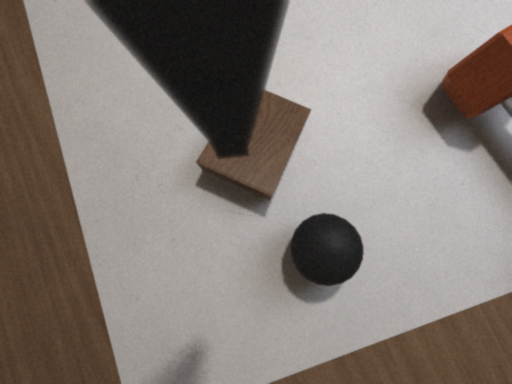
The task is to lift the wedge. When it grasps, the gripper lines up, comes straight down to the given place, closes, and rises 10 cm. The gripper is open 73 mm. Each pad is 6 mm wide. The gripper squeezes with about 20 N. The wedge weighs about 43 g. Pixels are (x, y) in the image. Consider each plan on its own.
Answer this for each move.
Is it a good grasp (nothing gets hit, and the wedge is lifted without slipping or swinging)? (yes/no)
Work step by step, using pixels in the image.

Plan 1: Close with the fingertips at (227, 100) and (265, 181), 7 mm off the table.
Way in: a finger hits the wedge at (265, 183).
Answer: no

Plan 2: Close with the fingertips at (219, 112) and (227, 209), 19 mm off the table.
Way in: clear.
The fingers overlap it by 7 mm from their tips.
They meet a corner or a slope.
That's too steep for friction to hold.
Answer: no
